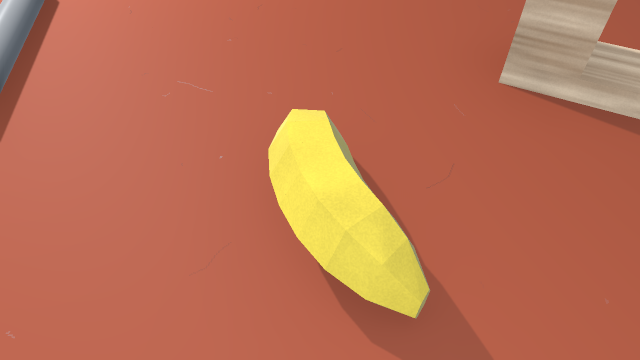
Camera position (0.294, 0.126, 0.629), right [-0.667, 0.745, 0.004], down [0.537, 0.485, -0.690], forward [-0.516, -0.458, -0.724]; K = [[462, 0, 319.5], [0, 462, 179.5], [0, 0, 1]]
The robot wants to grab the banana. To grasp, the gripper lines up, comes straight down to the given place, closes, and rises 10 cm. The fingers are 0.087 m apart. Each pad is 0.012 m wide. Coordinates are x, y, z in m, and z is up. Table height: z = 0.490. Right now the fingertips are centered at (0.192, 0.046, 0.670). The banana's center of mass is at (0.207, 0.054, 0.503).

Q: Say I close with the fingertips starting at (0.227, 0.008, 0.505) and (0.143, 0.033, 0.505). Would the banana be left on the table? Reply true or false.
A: true
